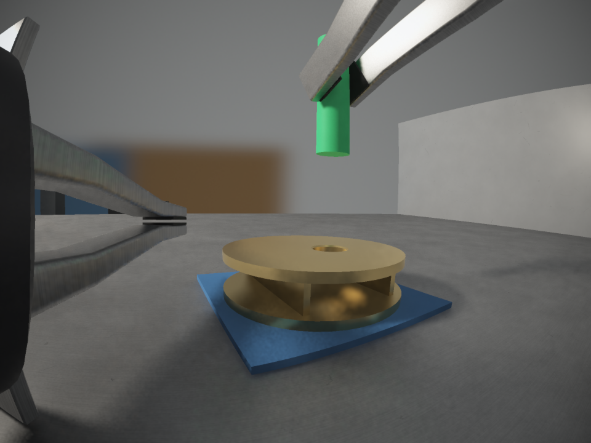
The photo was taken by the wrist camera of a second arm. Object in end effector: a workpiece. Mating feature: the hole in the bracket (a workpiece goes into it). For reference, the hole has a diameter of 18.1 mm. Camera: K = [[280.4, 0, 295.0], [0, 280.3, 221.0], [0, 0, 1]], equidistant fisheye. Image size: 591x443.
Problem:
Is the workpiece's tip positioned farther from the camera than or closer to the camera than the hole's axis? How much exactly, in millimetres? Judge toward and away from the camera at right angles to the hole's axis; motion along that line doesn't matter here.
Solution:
Unclear from this view: probably between 5.0 mm closer and 7.0 mm farther. A closer look or another angle would help.
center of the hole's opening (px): [329, 248]
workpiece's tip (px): [332, 154]
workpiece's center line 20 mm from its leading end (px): [333, 117]
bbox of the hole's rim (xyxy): [312, 245, 346, 251]
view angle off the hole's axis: 80°
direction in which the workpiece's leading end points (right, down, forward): [-0.03, 1.00, 0.09]
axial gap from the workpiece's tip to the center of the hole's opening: 48.9 mm
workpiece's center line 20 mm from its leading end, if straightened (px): [333, 117]
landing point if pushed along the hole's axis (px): [329, 248]
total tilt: 0°
